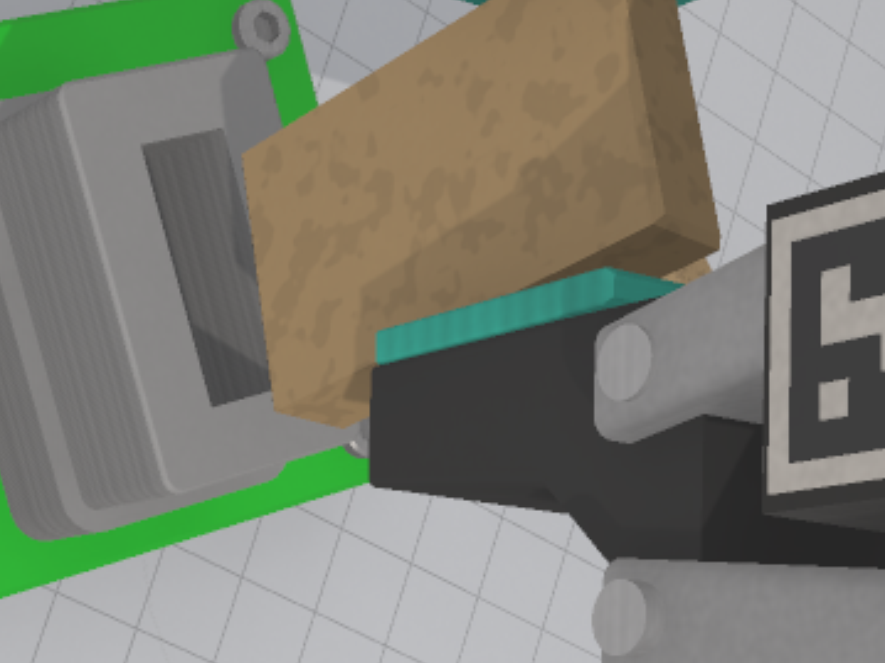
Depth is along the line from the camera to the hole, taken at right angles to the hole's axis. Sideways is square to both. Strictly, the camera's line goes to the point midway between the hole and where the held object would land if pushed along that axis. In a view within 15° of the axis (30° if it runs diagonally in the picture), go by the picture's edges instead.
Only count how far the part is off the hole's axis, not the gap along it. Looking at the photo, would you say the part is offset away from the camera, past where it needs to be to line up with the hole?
No
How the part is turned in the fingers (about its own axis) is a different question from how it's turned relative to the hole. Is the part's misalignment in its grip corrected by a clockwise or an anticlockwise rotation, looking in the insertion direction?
Anticlockwise
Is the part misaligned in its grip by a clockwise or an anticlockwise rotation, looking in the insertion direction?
Clockwise
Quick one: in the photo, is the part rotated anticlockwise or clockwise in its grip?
It's rotated clockwise in its grip.
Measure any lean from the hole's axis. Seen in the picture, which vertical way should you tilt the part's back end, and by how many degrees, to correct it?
Down, 8°
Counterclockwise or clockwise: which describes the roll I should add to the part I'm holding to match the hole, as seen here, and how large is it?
Counterclockwise, 21°.
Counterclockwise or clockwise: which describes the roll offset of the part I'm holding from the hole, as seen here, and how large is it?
Clockwise, 21°.
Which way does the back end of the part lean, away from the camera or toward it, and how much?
Away from the camera, 18 degrees.
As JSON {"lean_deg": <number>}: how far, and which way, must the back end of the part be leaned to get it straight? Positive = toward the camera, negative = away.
{"lean_deg": 18}
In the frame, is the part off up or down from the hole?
down
